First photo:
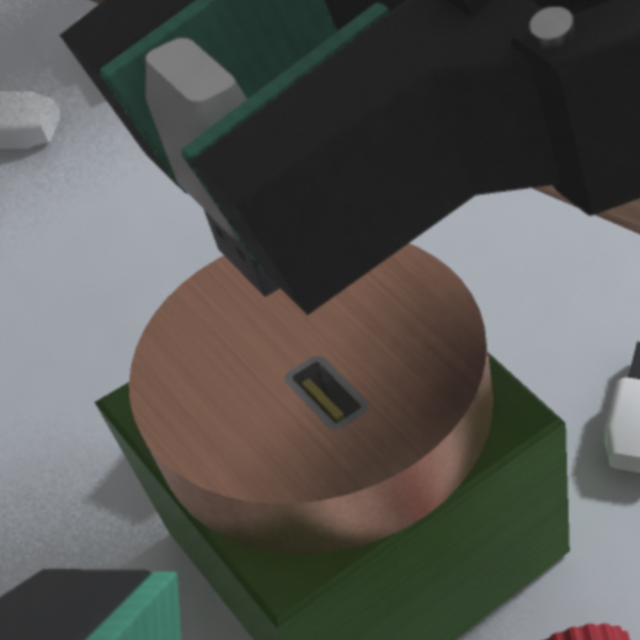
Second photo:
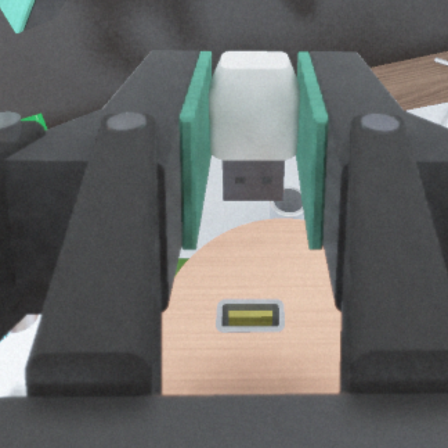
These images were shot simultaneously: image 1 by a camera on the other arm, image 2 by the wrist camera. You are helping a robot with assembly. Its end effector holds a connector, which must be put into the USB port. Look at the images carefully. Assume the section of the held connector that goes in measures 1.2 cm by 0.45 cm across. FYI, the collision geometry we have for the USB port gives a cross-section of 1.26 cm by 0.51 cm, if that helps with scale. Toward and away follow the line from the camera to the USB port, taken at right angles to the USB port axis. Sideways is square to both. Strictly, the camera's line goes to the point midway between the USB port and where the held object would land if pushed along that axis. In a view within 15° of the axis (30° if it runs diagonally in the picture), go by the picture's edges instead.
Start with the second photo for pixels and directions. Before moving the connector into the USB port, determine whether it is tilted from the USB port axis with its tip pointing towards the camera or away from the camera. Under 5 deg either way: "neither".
neither

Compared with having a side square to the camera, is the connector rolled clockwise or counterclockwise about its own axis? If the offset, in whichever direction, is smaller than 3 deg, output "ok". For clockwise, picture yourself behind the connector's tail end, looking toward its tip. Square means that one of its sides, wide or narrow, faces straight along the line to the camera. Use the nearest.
ok

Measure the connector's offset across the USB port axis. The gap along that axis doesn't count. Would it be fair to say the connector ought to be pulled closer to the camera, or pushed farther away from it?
pulled

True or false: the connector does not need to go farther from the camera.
True

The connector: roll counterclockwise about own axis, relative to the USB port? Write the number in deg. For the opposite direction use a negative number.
0
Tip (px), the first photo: [255, 265]
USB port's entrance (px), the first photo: [326, 392]
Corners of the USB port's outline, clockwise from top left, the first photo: [290, 377], [317, 360], [362, 407], [335, 424]
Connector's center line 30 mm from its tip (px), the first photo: [192, 78]
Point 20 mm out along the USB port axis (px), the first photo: [300, 305]
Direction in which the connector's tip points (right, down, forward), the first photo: [0.02, 0.58, 0.81]
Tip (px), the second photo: [253, 193]
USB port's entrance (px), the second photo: [250, 315]
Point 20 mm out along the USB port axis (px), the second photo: [251, 250]
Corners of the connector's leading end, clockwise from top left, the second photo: [224, 185], [282, 185], [283, 202], [222, 202]
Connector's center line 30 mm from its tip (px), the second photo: [254, 66]
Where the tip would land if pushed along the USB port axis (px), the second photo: [252, 296]
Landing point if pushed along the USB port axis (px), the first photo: [302, 405]
